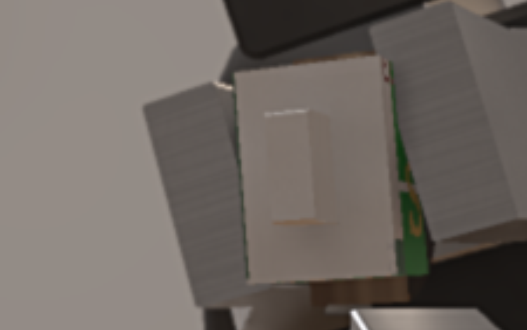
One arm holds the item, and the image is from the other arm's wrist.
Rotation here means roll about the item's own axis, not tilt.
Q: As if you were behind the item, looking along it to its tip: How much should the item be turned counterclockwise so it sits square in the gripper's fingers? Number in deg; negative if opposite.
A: -11.8
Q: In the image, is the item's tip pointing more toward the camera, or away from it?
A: Toward
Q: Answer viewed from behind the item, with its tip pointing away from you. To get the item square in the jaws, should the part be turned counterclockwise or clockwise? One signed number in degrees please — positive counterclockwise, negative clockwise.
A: -11.8
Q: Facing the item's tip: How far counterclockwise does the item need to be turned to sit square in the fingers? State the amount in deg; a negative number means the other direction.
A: 11.8
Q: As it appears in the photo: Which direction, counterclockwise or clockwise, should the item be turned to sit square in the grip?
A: Counterclockwise
